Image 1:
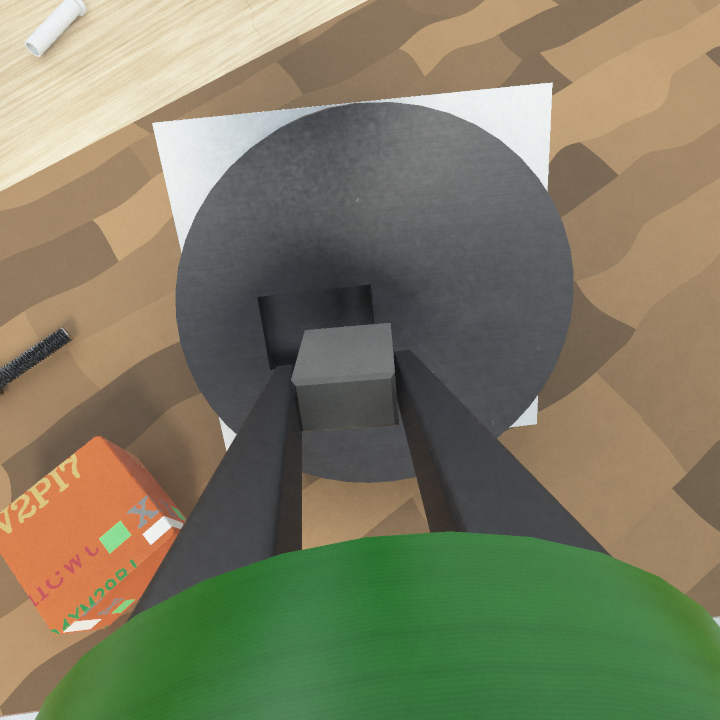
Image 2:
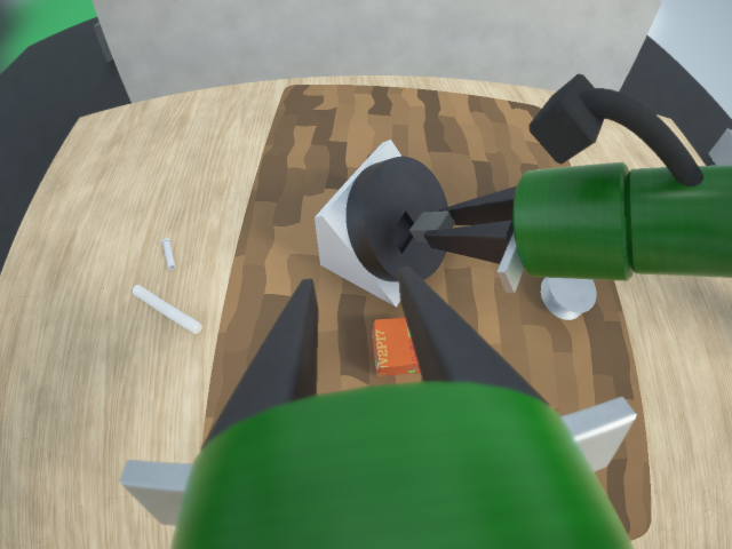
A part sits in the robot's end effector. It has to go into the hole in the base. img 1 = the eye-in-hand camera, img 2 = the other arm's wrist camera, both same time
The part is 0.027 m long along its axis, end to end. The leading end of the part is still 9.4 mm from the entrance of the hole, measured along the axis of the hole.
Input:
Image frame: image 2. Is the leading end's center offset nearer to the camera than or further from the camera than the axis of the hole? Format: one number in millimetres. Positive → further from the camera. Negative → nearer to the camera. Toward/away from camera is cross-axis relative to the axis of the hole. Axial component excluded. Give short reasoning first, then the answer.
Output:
Image 2: leading end at (419, 227), hole at (404, 232)
Image 1: leading end at (350, 348), hole at (319, 328)
Let g be the gap along the axis, d the offset away from image 2's camera, and s the offset downward in image 2
s ≈ -2.6 mm
In image 2 it looks 11.6 mm out along the axis: 0.73 g + 0.68 d = 11.6
In image 1 it looks 7.2 mm across the axis (right is positive): 0.84 d - 0.54 s = 7.2
Solving: g = 9.5 mm, d = 6.9 mm
=> 6.9
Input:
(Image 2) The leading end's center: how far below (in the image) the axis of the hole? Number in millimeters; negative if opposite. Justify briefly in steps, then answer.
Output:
Leading end at (419, 227), hole at (404, 232)
Gap along the axis ≈ 9.4 mm
Pushed straight in, it lands at (409, 228)
Its miss has a component of 3.3 px toward the top of the picture
Scale that way ≈ 1.31 px/mm
Offset = 3.3 / 1.31 = 2.5 mm
=> -2.5
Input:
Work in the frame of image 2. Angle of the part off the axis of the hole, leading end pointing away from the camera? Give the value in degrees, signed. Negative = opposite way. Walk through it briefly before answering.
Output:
If it were straight, the part would be seen about 49° from end-on
It's seen about 45° from end-on
Its back end leans 49 - 45 = 4° nearer to the camera, so its leading end points further from the camera
=> 4
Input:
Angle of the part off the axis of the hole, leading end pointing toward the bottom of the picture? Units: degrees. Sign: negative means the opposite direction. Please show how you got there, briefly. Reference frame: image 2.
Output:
Leading end at (419, 227)
20 mm back along its center line: (439, 226)
If it were straight, that would be at (440, 224)
The difference has a component of 1.8 px toward the bottom of the picture
At about 1.4 px/mm, that's 1.8 / 1.4 = 1.3 mm
Its back end leans asin(1.3 / 20) = 4° that way, so its leading end points toward the top of the picture
=> -4
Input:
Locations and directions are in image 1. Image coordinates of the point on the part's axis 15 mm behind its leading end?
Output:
(348, 377)
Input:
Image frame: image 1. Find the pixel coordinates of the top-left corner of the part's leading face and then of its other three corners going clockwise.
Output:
(309, 331), (386, 325), (390, 364), (315, 370)
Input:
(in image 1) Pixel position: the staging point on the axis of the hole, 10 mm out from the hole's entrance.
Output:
(319, 343)
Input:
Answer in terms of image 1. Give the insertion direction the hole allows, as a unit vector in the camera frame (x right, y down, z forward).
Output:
[-0.08, -0.41, 0.91]
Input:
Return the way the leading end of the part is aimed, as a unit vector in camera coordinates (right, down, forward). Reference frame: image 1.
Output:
[0.02, -0.43, 0.90]
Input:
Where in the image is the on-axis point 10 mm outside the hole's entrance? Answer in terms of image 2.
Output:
(413, 231)
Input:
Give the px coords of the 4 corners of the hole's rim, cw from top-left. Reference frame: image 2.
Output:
(405, 210), (418, 229), (402, 254), (388, 235)
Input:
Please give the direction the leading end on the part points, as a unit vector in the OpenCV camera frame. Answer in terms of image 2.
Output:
[-0.60, -0.08, 0.79]
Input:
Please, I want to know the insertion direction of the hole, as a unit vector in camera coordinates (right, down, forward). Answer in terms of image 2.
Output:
[-0.65, -0.01, 0.76]
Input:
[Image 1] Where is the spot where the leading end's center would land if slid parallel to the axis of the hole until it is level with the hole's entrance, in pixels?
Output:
(348, 333)
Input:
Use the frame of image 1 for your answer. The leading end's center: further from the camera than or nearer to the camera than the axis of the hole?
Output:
further
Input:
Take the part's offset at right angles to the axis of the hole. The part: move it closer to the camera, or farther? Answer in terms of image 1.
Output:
Closer
